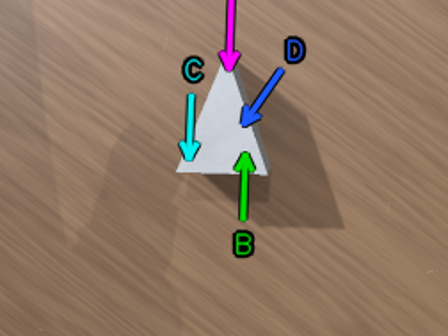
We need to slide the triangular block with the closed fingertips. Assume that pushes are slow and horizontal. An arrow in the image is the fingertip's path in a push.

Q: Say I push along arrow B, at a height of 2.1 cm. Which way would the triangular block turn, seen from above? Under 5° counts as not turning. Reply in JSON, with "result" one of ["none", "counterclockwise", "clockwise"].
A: {"result": "counterclockwise"}
